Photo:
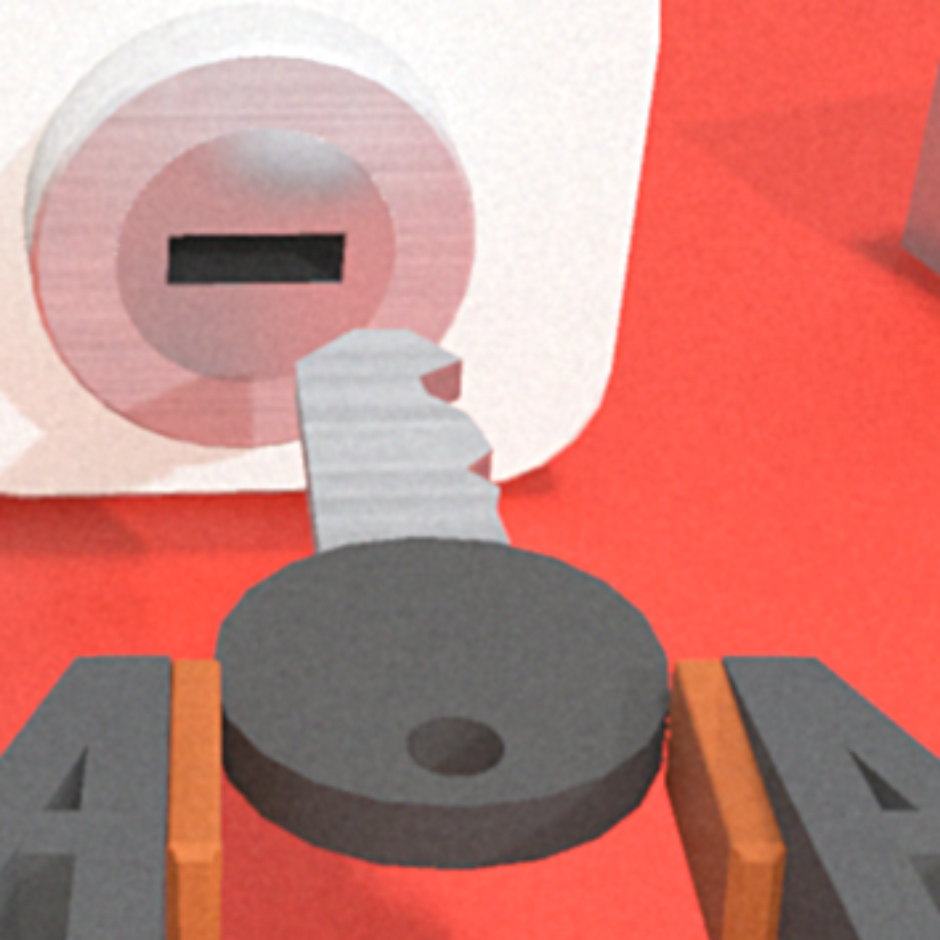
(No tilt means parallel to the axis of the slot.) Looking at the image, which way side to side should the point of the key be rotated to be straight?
Left

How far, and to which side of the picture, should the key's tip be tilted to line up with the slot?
4° to the left

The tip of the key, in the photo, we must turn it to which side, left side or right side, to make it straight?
left

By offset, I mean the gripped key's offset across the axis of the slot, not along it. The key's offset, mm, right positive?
5 mm

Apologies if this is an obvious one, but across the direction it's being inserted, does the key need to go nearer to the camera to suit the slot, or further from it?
nearer

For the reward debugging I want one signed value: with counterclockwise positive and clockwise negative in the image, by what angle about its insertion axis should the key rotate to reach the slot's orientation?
-3°
